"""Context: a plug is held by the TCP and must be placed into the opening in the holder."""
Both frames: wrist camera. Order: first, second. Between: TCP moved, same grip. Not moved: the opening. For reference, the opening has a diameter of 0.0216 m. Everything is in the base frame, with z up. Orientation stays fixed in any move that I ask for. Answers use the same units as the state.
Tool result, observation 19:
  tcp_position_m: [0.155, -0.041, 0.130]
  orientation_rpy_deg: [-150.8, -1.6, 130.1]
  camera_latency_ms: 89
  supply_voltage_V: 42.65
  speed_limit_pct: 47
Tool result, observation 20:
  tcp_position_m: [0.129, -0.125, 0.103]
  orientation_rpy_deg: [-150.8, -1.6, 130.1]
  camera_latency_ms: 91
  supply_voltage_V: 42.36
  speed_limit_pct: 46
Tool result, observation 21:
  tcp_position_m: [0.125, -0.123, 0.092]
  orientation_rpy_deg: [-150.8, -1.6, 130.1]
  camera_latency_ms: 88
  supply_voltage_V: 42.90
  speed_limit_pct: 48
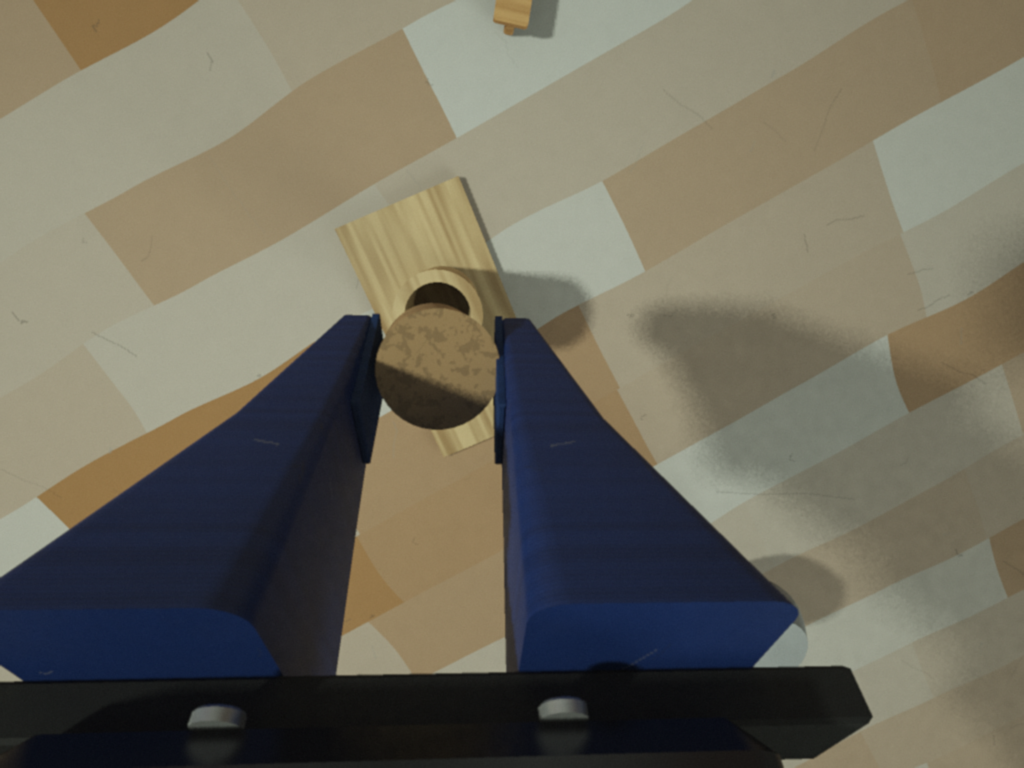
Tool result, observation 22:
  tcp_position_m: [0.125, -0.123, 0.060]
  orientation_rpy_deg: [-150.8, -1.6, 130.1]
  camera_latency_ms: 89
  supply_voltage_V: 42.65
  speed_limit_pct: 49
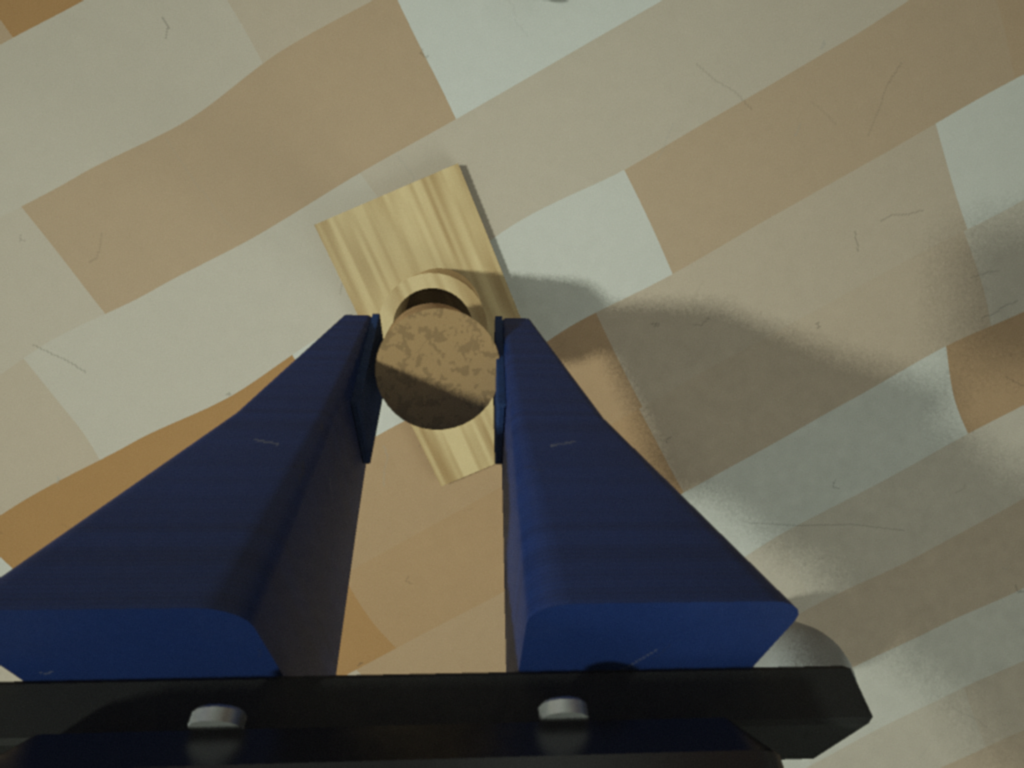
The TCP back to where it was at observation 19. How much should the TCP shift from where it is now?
[0.030, 0.082, 0.070]

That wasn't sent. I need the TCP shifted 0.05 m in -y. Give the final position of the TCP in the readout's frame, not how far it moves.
[0.125, -0.173, 0.060]

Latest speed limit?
49%
